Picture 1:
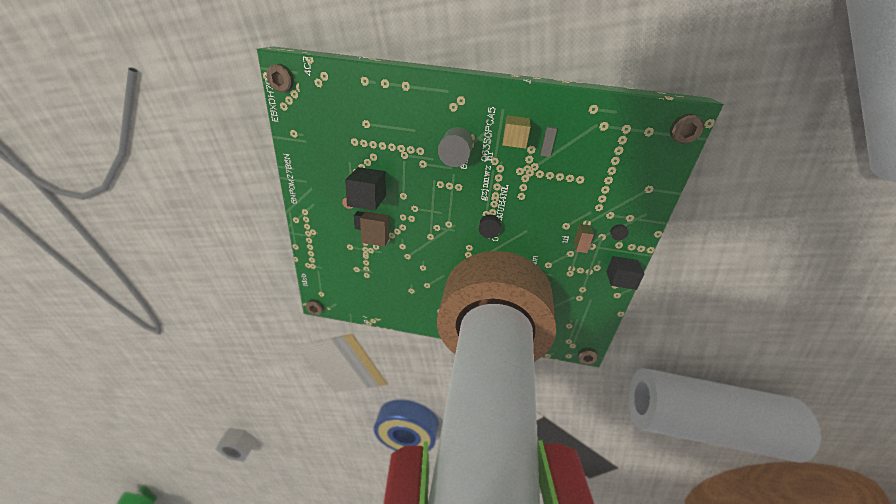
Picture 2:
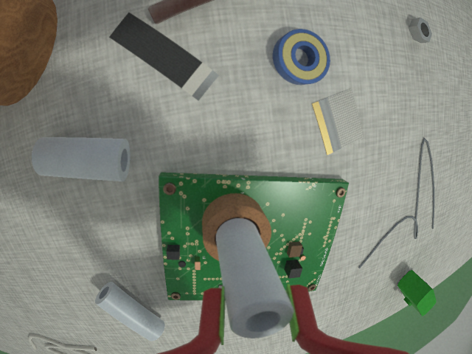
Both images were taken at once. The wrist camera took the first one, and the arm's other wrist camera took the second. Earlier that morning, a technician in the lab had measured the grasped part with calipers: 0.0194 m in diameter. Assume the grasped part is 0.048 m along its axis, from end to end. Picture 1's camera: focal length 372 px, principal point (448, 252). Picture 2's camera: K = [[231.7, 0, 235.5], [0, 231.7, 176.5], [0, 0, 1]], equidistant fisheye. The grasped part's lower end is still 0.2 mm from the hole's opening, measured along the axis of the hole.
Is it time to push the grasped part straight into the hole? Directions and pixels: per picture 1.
Yes. It's lined up and straight, so push it straight in.
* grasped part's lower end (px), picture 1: (496, 331)
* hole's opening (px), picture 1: (494, 329)
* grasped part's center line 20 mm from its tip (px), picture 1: (491, 394)
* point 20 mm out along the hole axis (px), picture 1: (490, 392)
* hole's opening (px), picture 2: (237, 237)
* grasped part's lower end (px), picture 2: (237, 236)
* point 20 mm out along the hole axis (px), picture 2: (246, 264)
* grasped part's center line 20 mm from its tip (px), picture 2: (245, 264)
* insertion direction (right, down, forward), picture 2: [-0.15, -0.31, 0.94]
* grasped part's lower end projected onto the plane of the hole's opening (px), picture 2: (237, 236)
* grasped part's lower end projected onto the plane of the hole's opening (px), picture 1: (496, 330)
